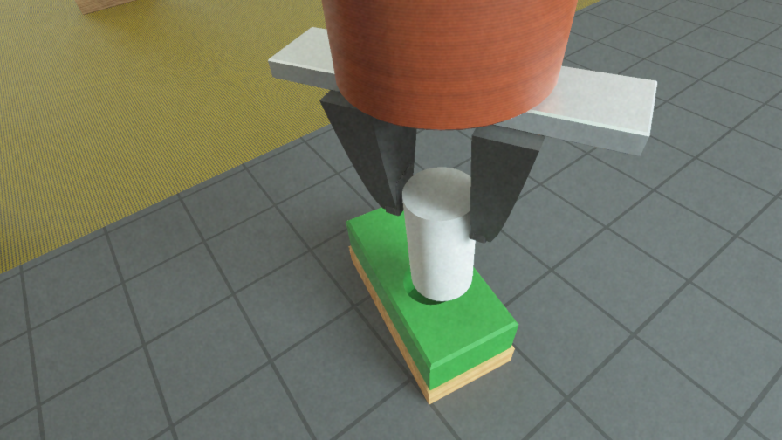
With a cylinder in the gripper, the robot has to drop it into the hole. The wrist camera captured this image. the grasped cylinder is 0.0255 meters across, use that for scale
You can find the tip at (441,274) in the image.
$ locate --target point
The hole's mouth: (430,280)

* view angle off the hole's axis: 34 degrees
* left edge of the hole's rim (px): (403,279)

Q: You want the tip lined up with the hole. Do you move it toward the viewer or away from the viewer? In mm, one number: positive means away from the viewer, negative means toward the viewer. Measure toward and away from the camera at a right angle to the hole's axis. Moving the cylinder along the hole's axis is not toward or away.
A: 8.7

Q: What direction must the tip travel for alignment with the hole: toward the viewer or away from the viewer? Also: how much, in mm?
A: away, 8.7 mm
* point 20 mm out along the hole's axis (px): (430,254)
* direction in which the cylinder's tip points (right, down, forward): [0.10, 0.66, 0.74]

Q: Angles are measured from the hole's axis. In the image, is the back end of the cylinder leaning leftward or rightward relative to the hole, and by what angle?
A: Leftward, 2°

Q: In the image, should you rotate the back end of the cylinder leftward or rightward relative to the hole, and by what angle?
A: Rightward, 2°

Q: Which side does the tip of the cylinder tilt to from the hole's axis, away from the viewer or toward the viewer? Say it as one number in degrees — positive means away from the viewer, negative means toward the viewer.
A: 1
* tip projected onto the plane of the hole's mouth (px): (440,297)
